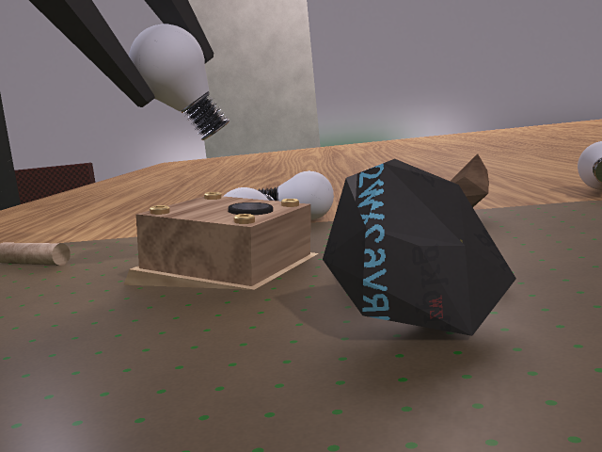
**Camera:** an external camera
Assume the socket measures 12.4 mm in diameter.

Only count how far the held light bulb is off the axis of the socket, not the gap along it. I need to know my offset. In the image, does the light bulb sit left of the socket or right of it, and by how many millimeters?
Left of it, 10.9 mm

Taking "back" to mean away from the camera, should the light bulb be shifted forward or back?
forward

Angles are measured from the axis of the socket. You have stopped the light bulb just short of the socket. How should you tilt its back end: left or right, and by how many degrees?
Right, 35°
